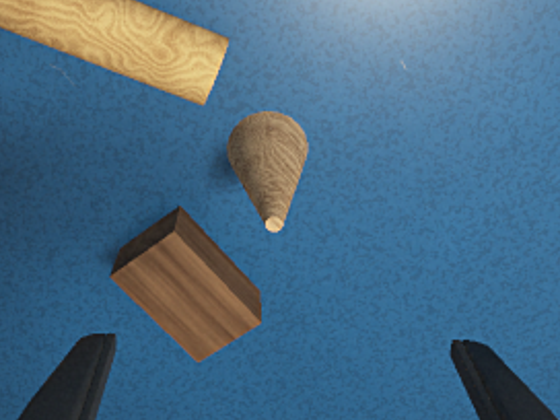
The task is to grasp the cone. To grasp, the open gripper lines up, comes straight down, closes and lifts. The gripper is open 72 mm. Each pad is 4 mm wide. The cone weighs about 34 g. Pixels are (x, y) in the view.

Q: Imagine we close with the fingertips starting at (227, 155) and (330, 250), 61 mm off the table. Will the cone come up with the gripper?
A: Yes.
